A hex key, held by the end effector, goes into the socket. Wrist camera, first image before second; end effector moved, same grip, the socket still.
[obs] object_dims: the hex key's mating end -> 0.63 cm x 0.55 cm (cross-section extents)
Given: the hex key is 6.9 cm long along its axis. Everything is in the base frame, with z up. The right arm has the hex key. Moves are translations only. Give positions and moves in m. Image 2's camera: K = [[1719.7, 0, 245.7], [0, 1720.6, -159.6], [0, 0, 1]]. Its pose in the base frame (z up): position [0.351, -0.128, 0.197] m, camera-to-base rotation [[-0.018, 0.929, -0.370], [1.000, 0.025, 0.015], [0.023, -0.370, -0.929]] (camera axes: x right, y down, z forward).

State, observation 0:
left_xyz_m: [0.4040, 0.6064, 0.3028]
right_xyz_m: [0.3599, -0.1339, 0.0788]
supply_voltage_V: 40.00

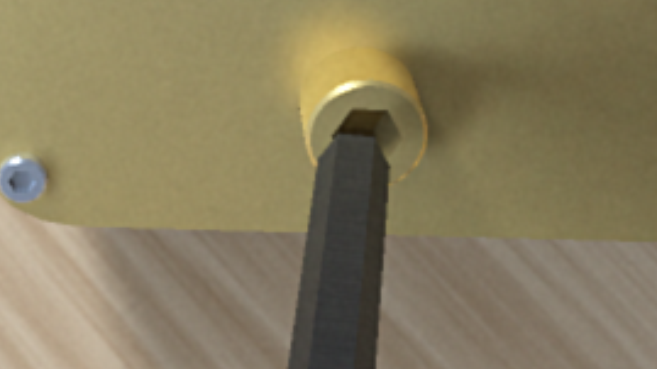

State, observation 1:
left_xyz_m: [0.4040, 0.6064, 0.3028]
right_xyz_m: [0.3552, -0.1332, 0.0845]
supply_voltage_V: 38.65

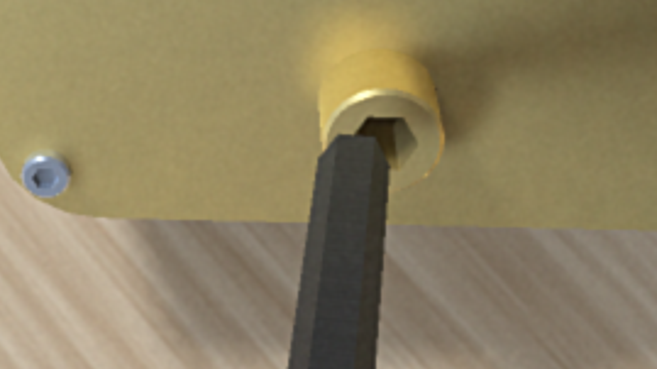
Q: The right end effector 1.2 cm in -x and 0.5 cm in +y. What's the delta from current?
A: [-0.0120, 0.0050, 0.0000]
